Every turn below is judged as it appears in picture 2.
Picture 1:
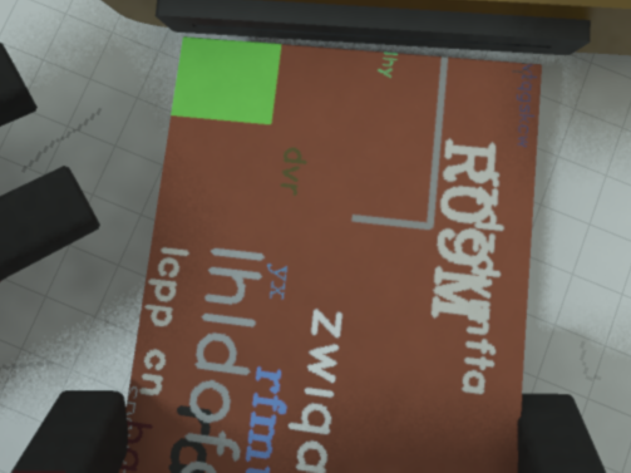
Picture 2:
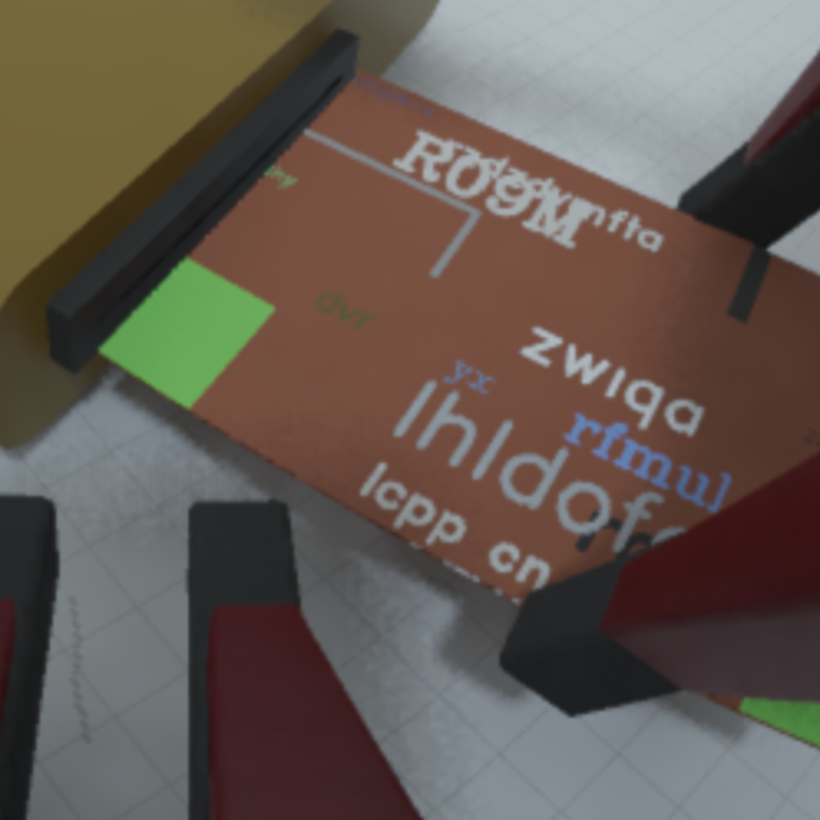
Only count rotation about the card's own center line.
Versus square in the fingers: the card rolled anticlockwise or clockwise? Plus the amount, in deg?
6.7° anticlockwise
